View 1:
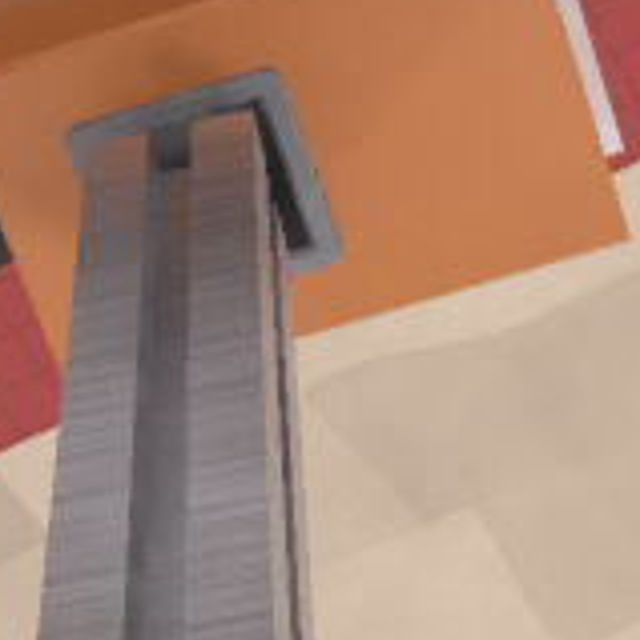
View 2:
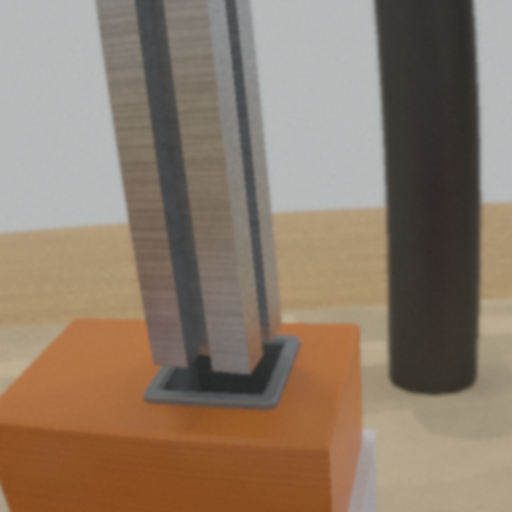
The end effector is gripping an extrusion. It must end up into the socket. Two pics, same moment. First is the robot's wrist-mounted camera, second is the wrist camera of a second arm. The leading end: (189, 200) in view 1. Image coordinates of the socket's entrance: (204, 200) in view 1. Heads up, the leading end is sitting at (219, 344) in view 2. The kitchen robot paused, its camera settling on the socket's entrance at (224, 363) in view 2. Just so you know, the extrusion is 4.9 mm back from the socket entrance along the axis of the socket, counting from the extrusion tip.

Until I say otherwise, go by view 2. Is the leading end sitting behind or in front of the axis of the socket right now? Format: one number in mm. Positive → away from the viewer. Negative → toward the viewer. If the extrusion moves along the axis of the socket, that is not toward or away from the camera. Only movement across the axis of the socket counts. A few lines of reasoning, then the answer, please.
View 2: leading end at (219, 344), socket at (224, 363)
View 1: leading end at (189, 200), socket at (204, 200)
Let g be the gap along the axis, d the offset away from view 2's camera, and s the offset to the right in view 2
s ≈ -0.3 mm
In view 2 it looks 2.9 mm out along the axis: 0.87 g + 0.49 d = 2.9
In view 1 it looks -1.4 mm across the axis (right is positive): 0.62 d - 0.78 s = -1.4
Solving: g = 4.8 mm, d = -2.6 mm
Answer: -2.6
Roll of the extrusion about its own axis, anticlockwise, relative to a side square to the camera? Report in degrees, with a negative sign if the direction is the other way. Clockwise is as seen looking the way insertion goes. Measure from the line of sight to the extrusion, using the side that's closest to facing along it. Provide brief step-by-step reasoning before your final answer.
Across its leading end, its midline runs from (174, 340) to (266, 348)
Square to the camera, that would run from (170, 351) to (269, 338)
So it's rolled about 25° clockwise
Answer: -25
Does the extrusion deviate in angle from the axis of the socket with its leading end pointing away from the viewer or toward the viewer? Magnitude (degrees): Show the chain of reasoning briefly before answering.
If it were straight, the extrusion would be seen about 62° from end-on
It's seen about 63° from end-on
Its rear end leans 63 - 62 = 1° away from the viewer, so its leading end points toward the viewer
Answer: Toward, 1 degree
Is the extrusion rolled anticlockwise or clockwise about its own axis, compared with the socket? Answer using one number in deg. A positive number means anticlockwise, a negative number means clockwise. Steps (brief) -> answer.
Across its leading end, its midline runs from (174, 340) to (266, 348)
Matched to the socket, that would run from (173, 343) to (268, 346)
So it's rolled about 6° clockwise
Answer: -6
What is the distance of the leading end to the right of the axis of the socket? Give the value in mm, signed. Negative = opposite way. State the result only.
-0.3
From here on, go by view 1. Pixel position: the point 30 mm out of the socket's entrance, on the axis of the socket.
(204, 359)
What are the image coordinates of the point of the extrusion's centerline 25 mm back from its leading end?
(187, 336)
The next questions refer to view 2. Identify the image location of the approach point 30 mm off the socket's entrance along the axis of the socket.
(199, 177)
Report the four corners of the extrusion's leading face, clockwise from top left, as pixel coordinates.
(194, 319), (282, 325), (249, 374), (153, 364)
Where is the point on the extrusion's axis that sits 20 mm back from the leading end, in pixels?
(203, 217)
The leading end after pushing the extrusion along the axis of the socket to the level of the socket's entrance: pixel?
(223, 372)
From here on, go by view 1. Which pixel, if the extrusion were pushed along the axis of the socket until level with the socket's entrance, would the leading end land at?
(189, 177)
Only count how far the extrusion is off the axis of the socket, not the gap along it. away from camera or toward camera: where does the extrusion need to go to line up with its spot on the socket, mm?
away from camera, 2.3 mm
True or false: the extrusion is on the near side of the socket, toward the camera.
True
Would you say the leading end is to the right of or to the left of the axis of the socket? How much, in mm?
Left, 1.4 mm
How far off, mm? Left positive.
1.4 mm
